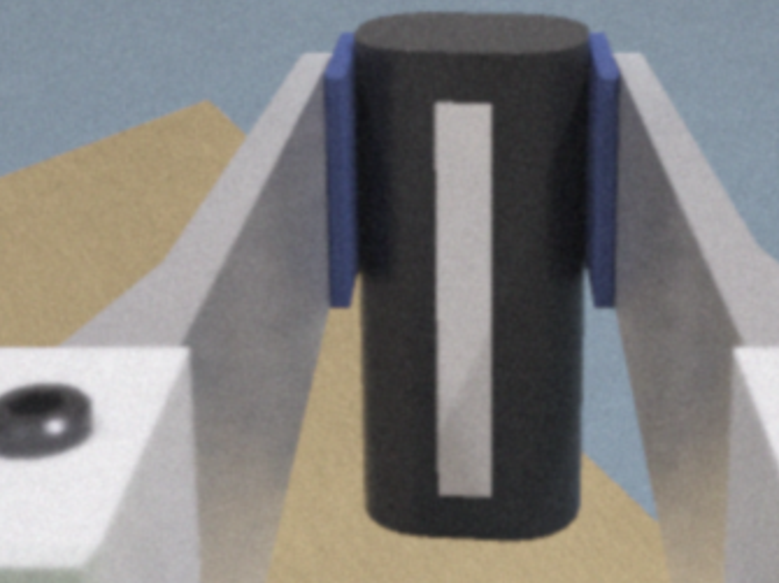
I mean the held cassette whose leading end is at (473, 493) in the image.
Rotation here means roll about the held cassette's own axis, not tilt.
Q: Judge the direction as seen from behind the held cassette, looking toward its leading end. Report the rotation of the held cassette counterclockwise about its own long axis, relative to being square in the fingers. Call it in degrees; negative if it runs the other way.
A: -5
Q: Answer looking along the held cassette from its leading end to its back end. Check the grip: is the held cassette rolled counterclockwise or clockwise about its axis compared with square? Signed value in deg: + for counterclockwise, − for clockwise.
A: 5
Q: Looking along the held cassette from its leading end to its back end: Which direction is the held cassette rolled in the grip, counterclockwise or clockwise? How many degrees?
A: Counterclockwise, 5°
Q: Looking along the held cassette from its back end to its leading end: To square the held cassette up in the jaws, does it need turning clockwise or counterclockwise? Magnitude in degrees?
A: Counterclockwise, 5°
